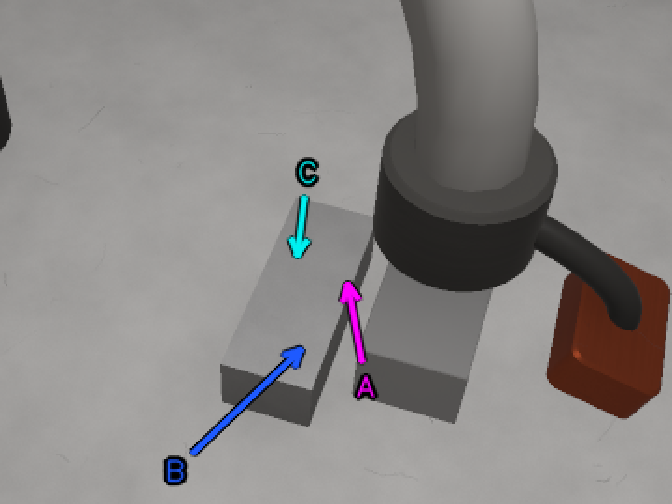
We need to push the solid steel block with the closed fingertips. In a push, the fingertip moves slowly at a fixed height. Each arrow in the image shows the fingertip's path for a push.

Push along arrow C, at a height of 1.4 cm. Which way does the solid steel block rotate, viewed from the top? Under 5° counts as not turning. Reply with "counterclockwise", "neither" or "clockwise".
neither
